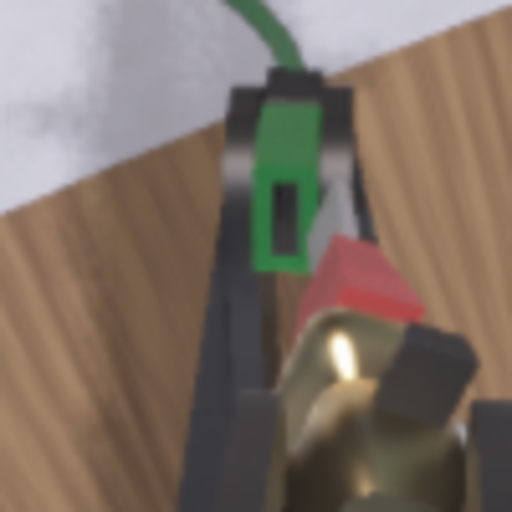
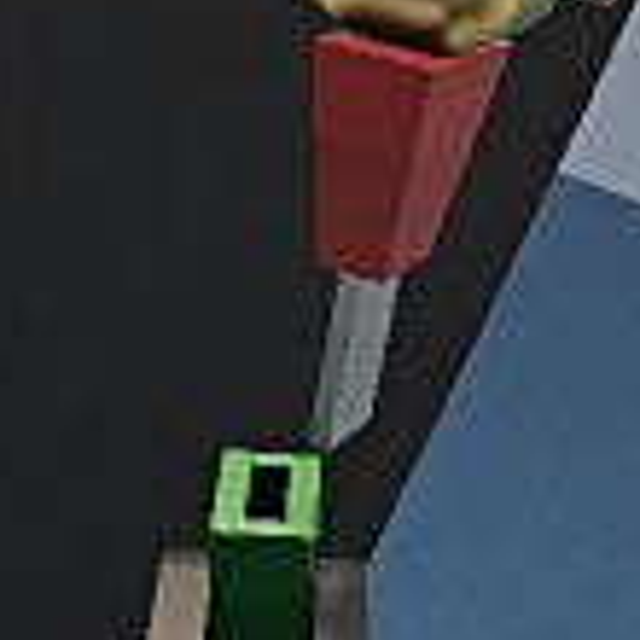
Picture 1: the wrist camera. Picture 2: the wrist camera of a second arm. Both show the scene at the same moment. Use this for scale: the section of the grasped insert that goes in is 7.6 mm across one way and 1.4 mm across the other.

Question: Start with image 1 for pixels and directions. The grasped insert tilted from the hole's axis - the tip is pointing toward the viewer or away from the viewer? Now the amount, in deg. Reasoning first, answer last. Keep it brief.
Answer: If it were straight, the grasped insert would be seen about 31° from end-on
It's seen about 31° from end-on
Its tail end leans 31 - 31 = 0°
Answer: 0°
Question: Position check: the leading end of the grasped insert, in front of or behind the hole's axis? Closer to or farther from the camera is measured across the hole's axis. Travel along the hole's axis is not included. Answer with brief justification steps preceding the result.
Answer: Image 1: tip at (326, 210), hole at (285, 219)
Image 2: tip at (338, 432), hole at (268, 492)
Let g be the gap along the axis, d the offset away from image 1's camera, and s the offset to the right in image 1
s ≈ 4.1 mm
In image 1 it looks -1.4 mm out along the axis: 0.51 g + 0.86 d - 0.02 s = -1.4
In image 2 it looks 4.2 mm out along the axis: 0.91 g - 0.41 d - 0.04 s = 4.2
Solving: g = 3.2 mm, d = -3.5 mm
Answer: in front
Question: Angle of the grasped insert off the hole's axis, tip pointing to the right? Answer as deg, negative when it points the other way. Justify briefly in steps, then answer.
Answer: Tip at (326, 210)
30 mm back along its center line: (356, 387)
If it were straight, that would be at (312, 387)
The difference has a component of 44.1 px to the right
At about 11.64 px/mm, that's 44.1 / 11.64 = 3.8 mm
Its tail end leans asin(3.8 / 30) = 7° that way, so its tip points to the left
Answer: -7
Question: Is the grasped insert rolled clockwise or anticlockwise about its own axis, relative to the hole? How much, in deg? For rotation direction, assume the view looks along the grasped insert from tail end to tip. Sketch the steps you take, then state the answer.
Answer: Across its tip, its midline runs from (320, 208) to (333, 212)
Matched to the hole, that would run from (319, 210) to (333, 210)
So it's rolled about 21° clockwise
Answer: clockwise, 21°
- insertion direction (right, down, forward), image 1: [0.09, -0.67, 0.74]
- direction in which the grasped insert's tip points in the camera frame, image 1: [-0.04, -0.67, 0.74]
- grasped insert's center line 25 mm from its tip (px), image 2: (412, 66)
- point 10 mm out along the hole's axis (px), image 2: (275, 348)
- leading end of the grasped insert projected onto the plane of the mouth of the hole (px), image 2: (335, 477)
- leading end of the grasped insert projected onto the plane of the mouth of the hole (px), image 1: (328, 194)
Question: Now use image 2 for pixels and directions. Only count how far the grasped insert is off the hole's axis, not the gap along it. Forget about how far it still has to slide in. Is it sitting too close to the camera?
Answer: No
